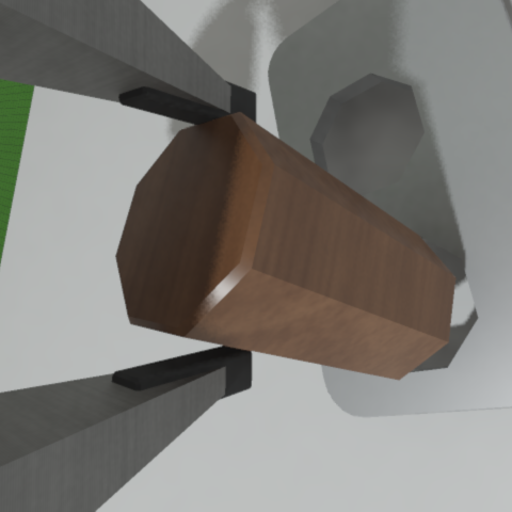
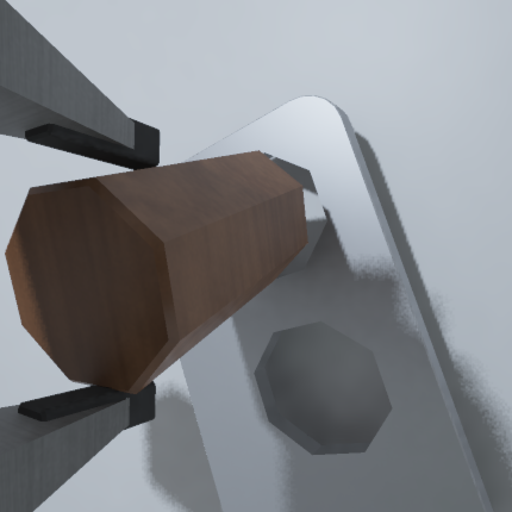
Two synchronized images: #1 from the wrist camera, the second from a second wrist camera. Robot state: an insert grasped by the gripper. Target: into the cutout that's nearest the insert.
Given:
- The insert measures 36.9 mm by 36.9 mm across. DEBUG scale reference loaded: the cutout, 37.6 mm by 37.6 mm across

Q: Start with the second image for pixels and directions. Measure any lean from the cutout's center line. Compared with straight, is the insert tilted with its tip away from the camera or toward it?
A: It's tilted with its tip away from the camera.
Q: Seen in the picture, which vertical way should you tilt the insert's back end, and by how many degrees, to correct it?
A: Up, 11°
